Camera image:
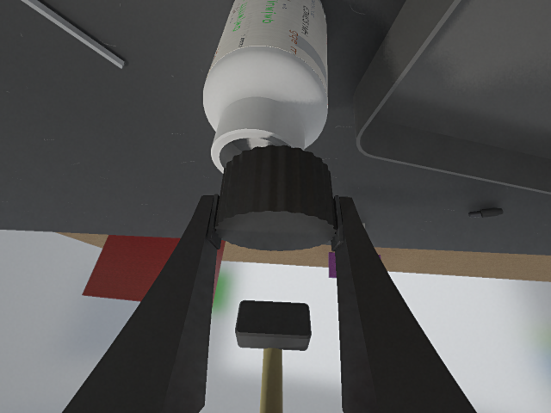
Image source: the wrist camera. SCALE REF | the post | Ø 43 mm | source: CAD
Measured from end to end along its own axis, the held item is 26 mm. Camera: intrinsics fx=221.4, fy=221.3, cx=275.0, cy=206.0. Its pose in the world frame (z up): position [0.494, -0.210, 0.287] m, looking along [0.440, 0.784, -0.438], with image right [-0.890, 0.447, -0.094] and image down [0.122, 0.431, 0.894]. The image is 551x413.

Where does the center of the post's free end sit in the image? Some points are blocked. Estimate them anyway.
x=257, y=165
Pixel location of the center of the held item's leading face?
x=276, y=180
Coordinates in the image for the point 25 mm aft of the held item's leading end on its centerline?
x=275, y=233
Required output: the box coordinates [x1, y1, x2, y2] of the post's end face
[212, 132, 301, 187]
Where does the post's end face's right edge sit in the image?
x=300, y=171
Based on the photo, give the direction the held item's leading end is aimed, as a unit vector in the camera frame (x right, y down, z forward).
[0.02, -0.90, 0.44]
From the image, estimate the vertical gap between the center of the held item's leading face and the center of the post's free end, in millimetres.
7.6 mm
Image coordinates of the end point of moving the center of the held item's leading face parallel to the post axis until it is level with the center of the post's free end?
x=278, y=167
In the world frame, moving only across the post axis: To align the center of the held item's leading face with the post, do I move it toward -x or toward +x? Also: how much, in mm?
+x, 8.5 mm
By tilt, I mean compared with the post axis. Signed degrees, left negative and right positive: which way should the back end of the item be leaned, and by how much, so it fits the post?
-4.1°
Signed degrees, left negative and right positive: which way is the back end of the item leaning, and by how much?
+4.1°
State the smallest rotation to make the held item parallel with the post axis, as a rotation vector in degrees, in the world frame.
[2, 4, 0]
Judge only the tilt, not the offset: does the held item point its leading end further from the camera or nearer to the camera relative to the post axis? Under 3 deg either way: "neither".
neither
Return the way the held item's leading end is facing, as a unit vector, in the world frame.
[0.07, -0.03, -1.00]
